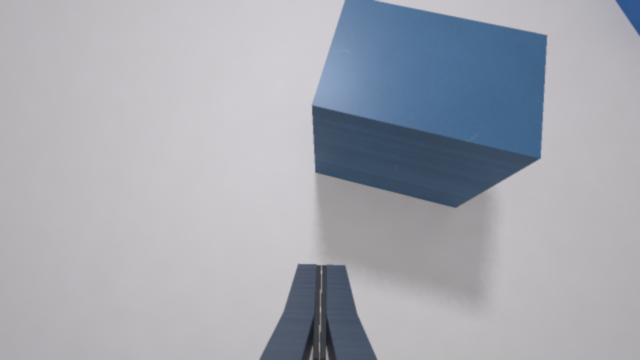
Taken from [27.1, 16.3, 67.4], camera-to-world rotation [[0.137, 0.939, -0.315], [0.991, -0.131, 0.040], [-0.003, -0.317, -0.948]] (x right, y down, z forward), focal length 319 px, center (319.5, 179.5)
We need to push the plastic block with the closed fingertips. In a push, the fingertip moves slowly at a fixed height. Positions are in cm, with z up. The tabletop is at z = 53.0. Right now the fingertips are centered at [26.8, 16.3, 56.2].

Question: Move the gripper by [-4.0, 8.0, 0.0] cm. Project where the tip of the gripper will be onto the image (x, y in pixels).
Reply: [512, 140]

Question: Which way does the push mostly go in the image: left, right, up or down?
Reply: right

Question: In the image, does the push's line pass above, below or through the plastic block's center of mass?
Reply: Below it

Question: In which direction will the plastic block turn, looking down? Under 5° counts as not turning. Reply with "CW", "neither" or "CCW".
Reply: CCW

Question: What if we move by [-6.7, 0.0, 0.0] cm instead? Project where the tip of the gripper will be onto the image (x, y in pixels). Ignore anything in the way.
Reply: [298, 103]

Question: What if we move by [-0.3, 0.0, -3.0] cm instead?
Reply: [320, 272]

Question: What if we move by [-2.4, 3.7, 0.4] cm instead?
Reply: [415, 192]

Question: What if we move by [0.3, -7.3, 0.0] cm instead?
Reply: [99, 317]

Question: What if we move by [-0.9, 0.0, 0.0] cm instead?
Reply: [317, 250]
